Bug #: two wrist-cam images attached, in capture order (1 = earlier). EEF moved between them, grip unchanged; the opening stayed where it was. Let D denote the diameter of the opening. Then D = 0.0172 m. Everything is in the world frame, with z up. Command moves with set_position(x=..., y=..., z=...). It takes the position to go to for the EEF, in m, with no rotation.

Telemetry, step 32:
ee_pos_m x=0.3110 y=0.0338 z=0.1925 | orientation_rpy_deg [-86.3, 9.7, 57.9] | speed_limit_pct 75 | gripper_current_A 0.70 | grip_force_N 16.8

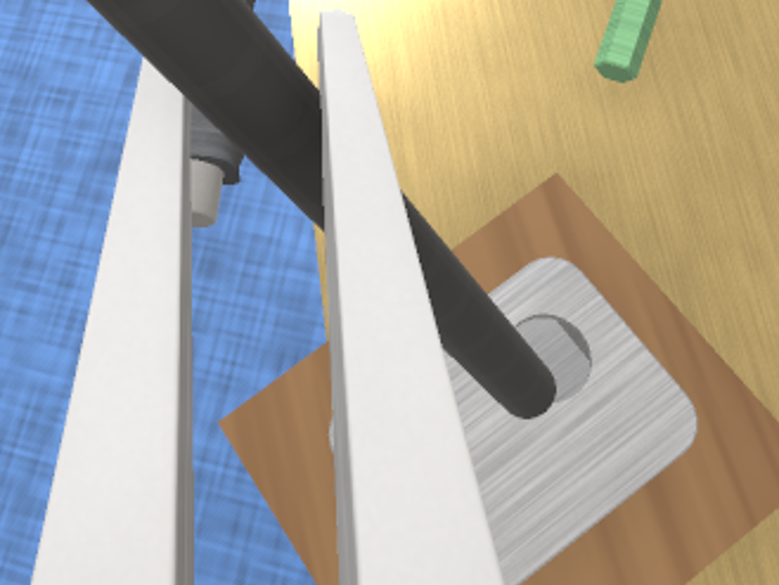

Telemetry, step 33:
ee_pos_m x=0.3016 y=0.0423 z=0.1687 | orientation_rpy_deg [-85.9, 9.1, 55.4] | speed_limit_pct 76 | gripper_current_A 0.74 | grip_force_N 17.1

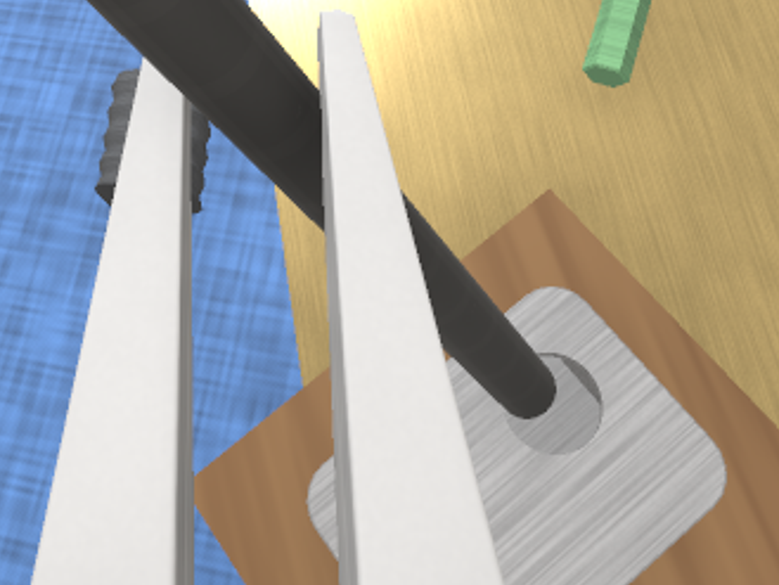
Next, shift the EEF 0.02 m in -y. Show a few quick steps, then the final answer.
Now at x=0.3016 y=0.0423 z=0.1687
Move by x=0.0000 y=-0.0200 z=0.0000
x: 0.3016 + 0.0000 = 0.3016
y: 0.0423 - 0.0200 = 0.0223
z: 0.1687 + 0.0000 = 0.1687
Final answer: set_position(x=0.3016, y=0.0223, z=0.1687)
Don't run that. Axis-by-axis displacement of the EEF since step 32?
x=-0.0094 y=0.0085 z=-0.0238
